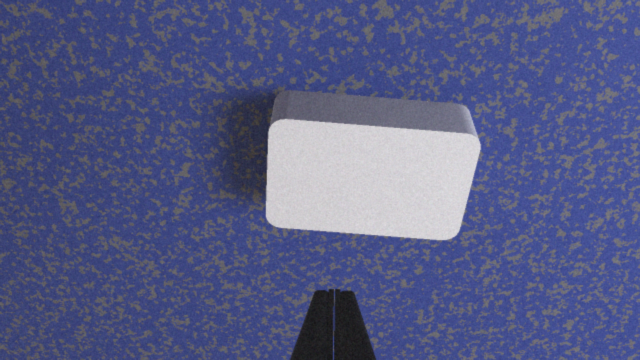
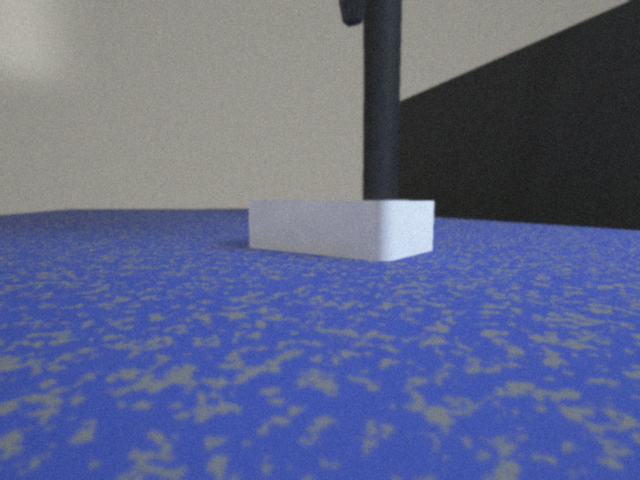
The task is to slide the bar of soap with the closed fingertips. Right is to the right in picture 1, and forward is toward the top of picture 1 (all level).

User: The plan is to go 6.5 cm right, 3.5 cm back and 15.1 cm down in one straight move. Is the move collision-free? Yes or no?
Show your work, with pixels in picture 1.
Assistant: Path of the gripper's tip: (334, 299) to (480, 114)
Height above the table: 11.7 cm to -3.4 cm
After 10.6 cm, a finger hits the bar of soap at (447, 149).
Answer: No
